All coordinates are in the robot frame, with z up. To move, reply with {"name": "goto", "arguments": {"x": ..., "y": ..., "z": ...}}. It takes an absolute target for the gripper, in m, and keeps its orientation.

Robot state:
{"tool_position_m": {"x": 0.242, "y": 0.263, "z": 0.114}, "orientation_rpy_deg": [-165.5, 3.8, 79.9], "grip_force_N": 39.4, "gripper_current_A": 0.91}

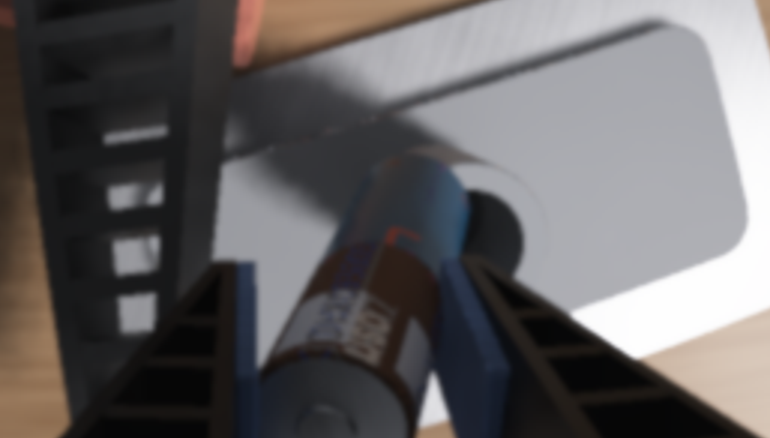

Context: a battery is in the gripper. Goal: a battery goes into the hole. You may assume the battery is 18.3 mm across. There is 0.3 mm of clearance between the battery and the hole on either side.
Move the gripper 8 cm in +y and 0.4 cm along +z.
{"name": "goto", "arguments": {"x": 0.242, "y": 0.343, "z": 0.118}}
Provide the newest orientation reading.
[-165.5, 3.8, 79.9]
